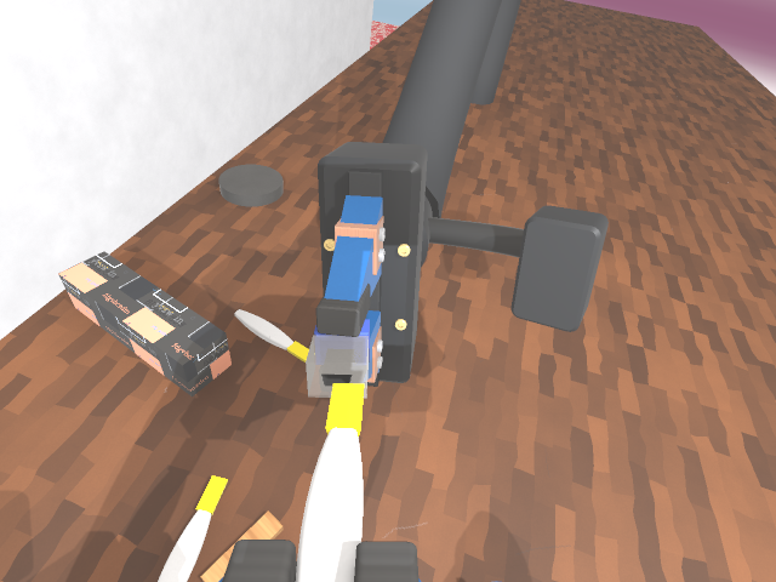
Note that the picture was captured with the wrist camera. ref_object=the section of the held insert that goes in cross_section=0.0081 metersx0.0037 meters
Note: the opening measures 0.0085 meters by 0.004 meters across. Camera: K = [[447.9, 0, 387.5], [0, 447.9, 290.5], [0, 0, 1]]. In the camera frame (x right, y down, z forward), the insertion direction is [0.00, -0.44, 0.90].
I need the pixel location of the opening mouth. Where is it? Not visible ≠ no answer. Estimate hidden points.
(336, 380)
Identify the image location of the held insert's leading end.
(348, 388)
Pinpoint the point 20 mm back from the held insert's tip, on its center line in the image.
(341, 446)
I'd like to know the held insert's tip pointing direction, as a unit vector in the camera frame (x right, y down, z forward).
[0.00, -0.45, 0.89]
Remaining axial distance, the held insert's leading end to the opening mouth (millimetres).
10.2 mm
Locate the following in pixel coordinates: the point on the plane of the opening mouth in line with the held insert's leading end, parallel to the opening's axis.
(351, 365)
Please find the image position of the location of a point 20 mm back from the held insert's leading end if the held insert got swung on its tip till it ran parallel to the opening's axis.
(342, 445)
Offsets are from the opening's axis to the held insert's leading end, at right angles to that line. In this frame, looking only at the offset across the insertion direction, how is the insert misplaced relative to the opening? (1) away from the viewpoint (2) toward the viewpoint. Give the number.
2
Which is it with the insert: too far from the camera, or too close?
Too close to the camera, 5.8 mm.
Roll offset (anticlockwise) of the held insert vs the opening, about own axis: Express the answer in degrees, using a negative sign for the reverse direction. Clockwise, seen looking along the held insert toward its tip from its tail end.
0
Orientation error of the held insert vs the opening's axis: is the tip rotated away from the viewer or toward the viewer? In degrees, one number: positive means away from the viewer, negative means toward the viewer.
-1
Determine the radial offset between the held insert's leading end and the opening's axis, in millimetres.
6.8
